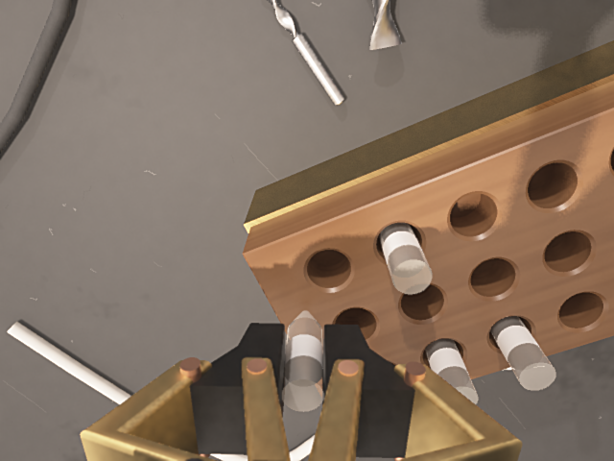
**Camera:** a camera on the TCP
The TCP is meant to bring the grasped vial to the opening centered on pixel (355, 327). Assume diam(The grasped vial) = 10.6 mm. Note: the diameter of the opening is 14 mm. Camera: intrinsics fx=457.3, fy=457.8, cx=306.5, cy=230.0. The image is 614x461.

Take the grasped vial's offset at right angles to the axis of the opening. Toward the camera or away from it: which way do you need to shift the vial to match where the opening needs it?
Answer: Away
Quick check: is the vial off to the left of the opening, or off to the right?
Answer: It's off to the left.
